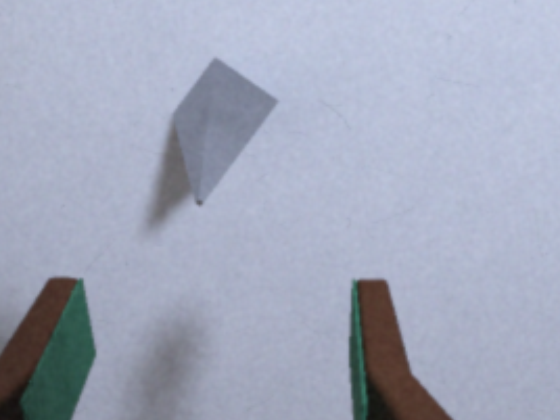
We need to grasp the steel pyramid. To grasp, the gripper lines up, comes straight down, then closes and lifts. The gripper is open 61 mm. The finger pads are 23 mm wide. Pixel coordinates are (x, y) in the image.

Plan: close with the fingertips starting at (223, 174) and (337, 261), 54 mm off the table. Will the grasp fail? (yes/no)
yes
